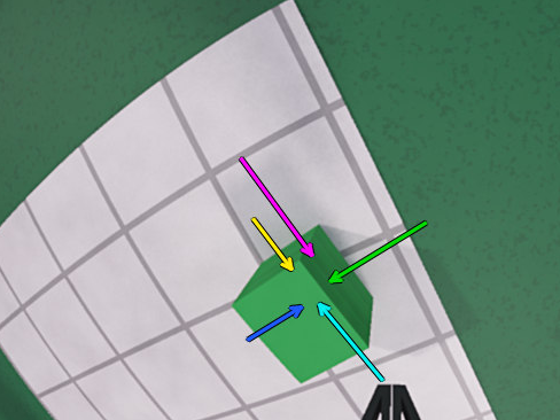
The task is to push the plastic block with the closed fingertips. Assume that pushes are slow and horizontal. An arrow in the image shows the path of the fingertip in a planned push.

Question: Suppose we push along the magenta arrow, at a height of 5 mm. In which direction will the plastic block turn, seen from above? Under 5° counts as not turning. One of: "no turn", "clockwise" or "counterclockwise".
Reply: clockwise
